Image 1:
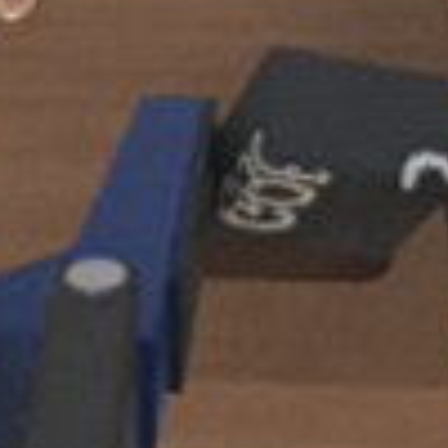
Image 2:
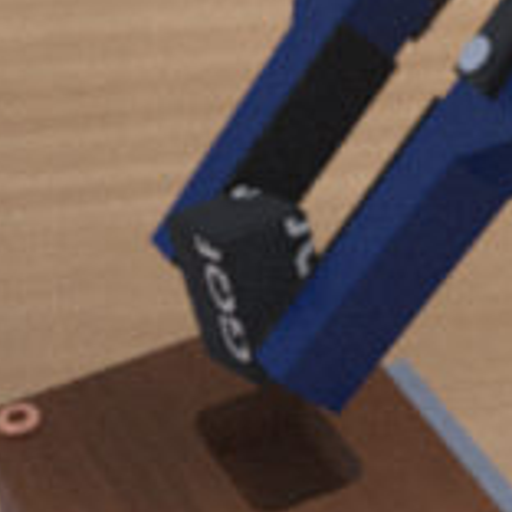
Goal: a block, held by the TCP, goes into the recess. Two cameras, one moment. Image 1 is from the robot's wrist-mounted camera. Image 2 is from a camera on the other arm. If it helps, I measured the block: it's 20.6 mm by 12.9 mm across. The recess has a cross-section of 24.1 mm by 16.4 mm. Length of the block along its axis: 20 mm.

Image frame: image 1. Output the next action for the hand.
Tilt the block's upper end 22 degrees left and 6 degrees away from the camera, pivoting on its leading end. Shift the block 1.9 mm left and 3.3 mm away from the camera. Then push it straight in.

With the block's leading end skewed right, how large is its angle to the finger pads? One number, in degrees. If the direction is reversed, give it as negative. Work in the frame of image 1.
-17

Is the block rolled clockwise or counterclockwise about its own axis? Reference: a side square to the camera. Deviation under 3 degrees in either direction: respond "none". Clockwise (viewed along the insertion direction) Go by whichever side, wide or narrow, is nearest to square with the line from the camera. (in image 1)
counterclockwise
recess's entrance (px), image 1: (290, 213)
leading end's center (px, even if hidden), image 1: (302, 192)
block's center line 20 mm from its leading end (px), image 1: (363, 116)
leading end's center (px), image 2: (275, 359)
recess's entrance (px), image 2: (276, 445)
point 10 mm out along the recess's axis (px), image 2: (267, 388)
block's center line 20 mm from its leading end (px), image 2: (233, 212)
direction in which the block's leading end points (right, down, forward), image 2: [0.21, 0.87, 0.45]
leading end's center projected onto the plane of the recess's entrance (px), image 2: (286, 427)
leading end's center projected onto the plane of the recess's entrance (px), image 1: (312, 235)

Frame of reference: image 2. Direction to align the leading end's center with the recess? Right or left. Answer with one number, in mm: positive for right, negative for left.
-1.6

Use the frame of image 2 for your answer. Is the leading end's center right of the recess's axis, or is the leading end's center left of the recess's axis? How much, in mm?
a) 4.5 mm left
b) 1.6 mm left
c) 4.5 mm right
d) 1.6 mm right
d

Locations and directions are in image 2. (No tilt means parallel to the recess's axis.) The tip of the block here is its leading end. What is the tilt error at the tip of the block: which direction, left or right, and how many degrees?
Right, 7°

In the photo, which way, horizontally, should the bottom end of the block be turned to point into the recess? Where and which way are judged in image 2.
Left
